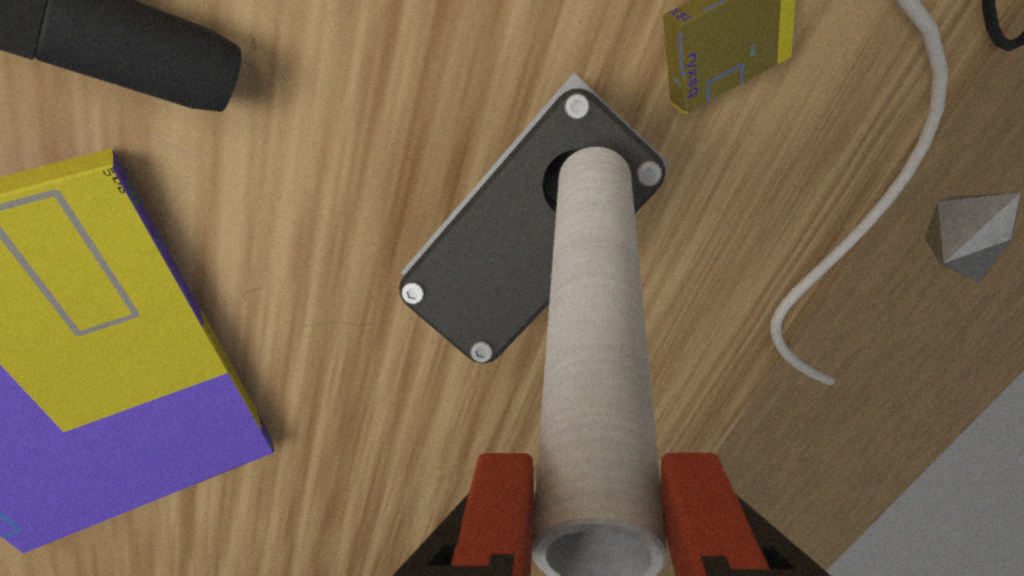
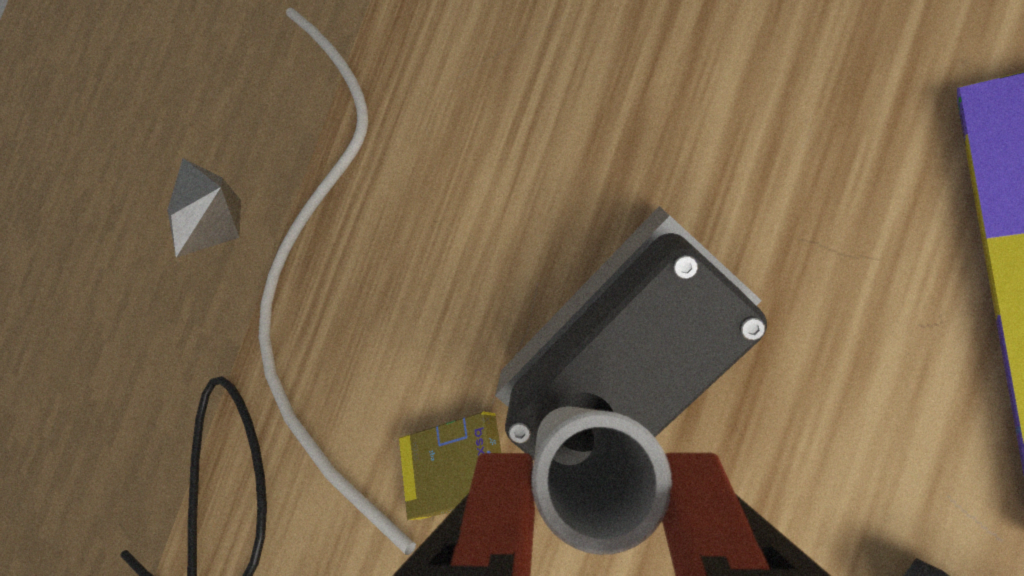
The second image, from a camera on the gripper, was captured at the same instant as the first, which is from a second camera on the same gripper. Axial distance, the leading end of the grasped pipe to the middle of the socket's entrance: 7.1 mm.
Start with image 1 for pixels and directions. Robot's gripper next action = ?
Swing the grasped pipe's back end 24° toward the top of the picture, pivoting on its tip. Move the grasped pipe 4.4 mm to the left and 2.3 mm toward the bottom of the picture. Then push it straight in.
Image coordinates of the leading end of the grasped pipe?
[594, 179]
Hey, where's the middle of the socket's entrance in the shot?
[577, 185]
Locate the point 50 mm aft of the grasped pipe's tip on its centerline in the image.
[595, 295]
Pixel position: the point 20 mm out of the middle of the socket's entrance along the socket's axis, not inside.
[579, 193]
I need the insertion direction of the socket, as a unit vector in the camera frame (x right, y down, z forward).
[0.07, -0.25, 0.97]
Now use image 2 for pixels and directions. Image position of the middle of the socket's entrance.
[583, 422]
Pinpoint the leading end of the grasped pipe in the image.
[569, 439]
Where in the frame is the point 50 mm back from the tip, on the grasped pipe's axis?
[578, 451]
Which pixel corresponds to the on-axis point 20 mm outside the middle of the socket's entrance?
[585, 454]
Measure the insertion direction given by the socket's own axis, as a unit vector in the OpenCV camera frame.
[0.07, -0.25, 0.97]
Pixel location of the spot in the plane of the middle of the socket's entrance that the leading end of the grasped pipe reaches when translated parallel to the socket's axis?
[568, 428]
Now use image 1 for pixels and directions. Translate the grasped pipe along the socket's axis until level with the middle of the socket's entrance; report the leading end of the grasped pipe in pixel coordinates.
[593, 177]
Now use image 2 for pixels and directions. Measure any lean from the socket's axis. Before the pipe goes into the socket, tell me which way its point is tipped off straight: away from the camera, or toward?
Away
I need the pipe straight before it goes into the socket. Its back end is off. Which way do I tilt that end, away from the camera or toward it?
Away from the camera.
